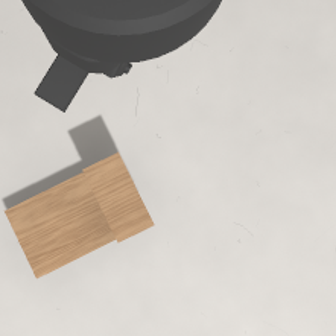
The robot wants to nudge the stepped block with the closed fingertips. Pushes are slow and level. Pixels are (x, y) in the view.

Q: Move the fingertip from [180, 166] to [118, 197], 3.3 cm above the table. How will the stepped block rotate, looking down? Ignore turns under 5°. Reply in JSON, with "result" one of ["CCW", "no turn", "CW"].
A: {"result": "no turn"}
